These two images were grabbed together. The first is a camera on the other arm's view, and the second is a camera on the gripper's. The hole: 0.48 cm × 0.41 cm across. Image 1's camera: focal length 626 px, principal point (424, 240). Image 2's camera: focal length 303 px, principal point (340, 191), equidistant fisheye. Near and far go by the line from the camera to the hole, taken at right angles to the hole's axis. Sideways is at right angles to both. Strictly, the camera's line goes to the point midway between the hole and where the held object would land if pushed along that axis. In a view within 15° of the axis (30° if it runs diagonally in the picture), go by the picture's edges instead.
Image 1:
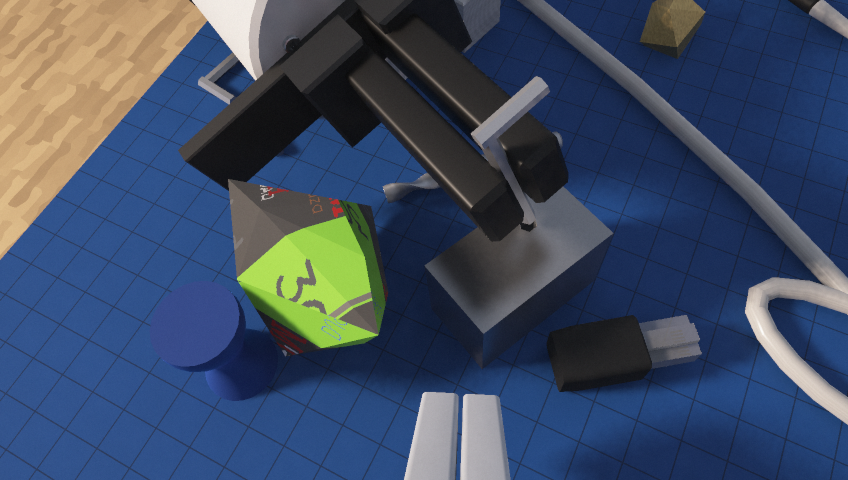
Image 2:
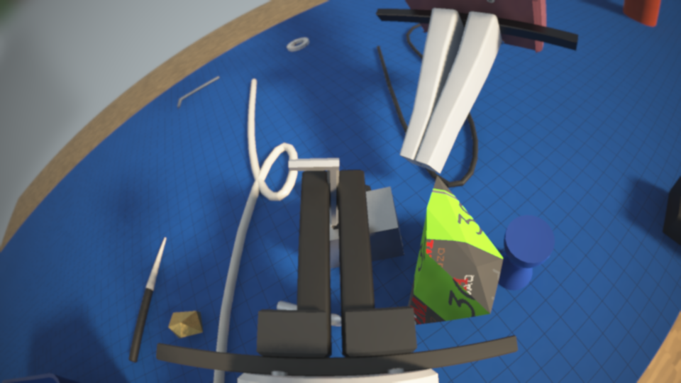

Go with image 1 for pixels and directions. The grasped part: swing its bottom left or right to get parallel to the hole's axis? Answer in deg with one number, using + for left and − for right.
+15
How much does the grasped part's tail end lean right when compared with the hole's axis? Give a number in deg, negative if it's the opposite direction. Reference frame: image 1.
-15
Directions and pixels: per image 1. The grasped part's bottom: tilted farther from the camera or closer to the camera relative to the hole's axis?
Farther
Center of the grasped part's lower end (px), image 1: (528, 217)
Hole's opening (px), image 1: (527, 223)
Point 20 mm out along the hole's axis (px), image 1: (534, 183)
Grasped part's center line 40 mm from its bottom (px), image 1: (490, 145)
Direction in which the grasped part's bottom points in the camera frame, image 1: [0.35, 0.35, 0.87]
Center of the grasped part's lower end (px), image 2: (333, 222)
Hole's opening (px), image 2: (335, 225)
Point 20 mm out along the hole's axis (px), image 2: (322, 202)
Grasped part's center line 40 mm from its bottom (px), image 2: (333, 171)
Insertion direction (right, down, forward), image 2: [0.27, 0.59, 0.76]
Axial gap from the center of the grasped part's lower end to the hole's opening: 3.1 mm
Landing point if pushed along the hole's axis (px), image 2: (335, 225)
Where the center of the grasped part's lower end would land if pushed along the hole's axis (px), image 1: (527, 223)
